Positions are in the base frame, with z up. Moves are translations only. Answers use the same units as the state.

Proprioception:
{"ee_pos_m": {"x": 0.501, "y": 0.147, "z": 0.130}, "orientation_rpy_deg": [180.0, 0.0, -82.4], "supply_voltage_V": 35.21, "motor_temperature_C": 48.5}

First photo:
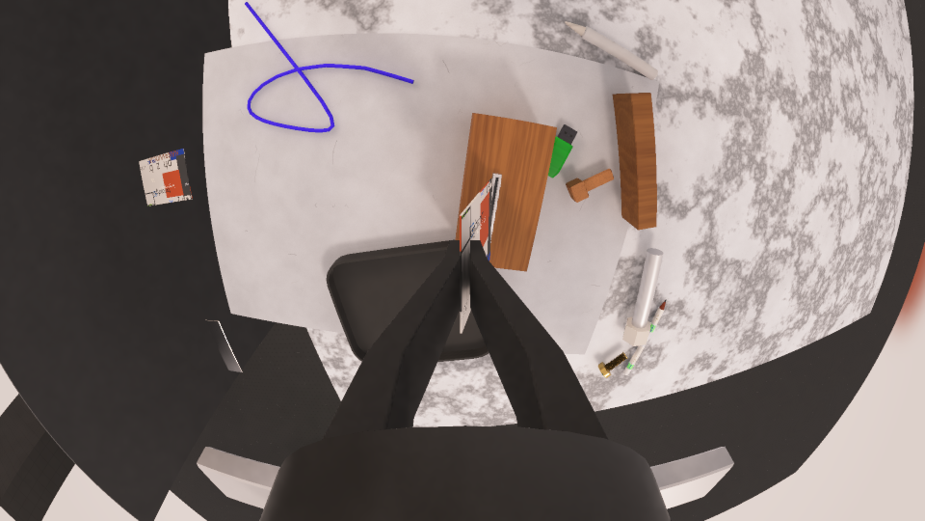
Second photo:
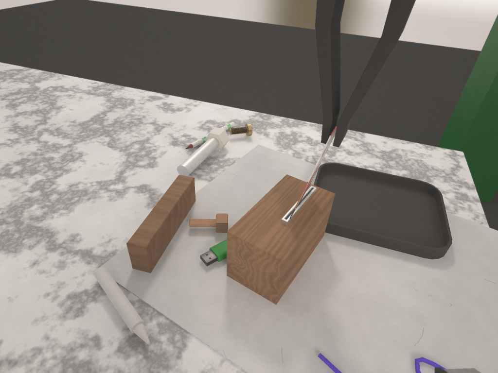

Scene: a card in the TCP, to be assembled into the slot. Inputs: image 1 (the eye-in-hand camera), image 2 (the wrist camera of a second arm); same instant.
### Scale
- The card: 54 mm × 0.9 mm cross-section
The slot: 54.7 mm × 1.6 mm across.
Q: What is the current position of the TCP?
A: {"x": 0.501, "y": 0.147, "z": 0.130}
